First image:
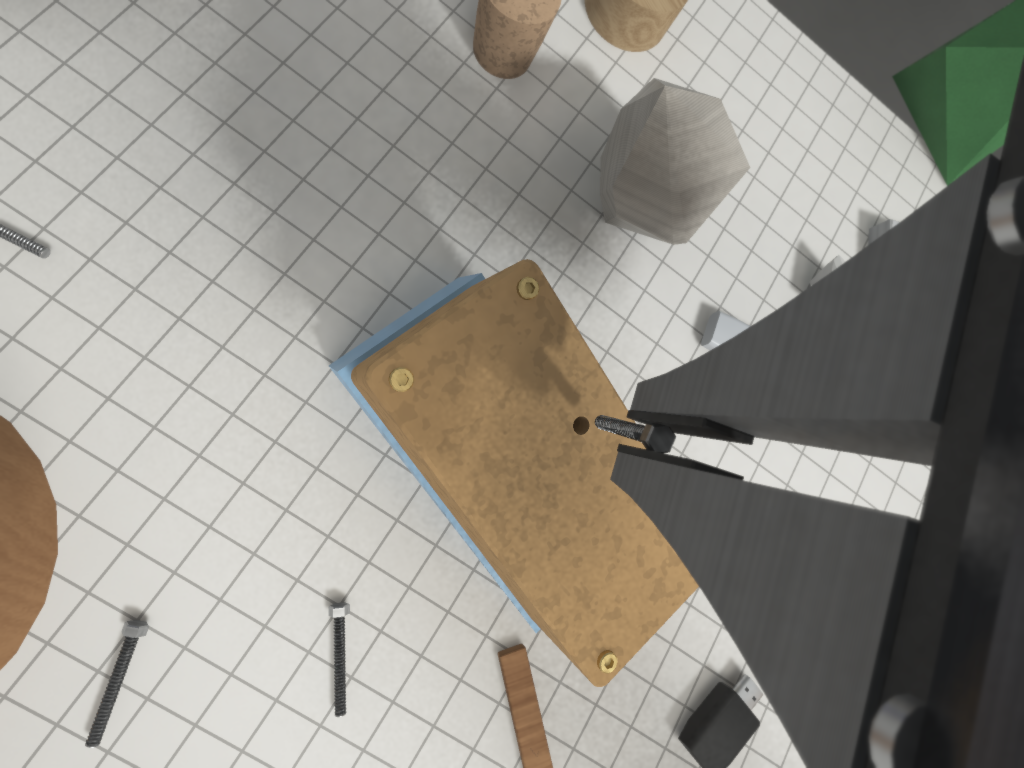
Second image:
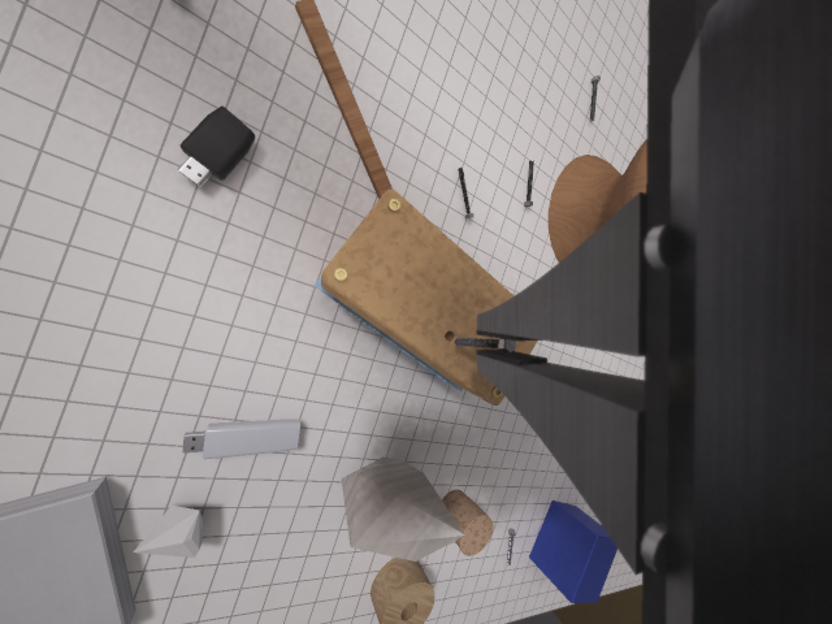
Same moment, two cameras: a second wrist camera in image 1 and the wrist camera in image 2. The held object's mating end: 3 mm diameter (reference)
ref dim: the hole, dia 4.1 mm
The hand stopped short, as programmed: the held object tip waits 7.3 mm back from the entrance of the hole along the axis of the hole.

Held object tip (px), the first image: (601, 421)
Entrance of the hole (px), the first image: (581, 425)
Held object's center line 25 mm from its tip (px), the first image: (657, 437)
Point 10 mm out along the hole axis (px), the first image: (605, 430)
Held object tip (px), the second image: (457, 341)
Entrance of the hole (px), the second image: (449, 335)
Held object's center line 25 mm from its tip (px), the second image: (506, 344)
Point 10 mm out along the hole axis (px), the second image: (461, 338)
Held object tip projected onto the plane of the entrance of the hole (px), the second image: (449, 339)
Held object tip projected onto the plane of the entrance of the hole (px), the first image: (583, 419)
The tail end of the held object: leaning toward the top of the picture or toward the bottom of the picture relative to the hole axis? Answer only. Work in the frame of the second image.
Up
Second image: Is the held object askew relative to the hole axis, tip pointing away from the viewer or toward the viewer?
Toward
